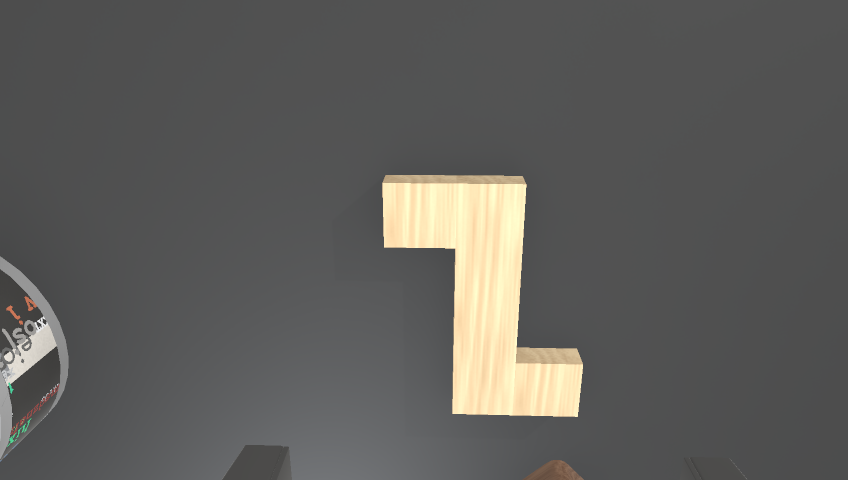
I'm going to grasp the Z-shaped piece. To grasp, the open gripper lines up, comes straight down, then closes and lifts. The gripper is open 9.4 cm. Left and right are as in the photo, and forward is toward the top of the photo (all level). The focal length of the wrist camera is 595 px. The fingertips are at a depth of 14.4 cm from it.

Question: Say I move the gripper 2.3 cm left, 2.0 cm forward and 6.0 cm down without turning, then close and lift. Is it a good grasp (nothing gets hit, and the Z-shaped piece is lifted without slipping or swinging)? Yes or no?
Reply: Yes

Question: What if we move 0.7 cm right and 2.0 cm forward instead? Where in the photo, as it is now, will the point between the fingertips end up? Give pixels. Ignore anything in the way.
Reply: (515, 402)

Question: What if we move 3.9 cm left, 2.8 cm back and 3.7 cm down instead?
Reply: (351, 456)

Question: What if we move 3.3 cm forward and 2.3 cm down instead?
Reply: (482, 307)
